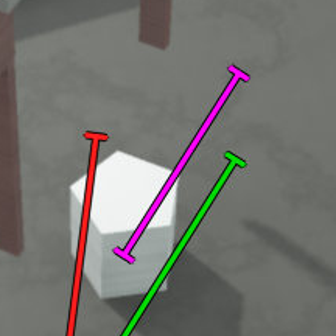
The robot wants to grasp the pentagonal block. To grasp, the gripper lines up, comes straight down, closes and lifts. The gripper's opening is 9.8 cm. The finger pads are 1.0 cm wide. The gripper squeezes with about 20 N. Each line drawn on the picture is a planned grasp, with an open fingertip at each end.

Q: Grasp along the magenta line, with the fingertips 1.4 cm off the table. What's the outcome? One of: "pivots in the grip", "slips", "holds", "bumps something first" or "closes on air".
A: bumps something first
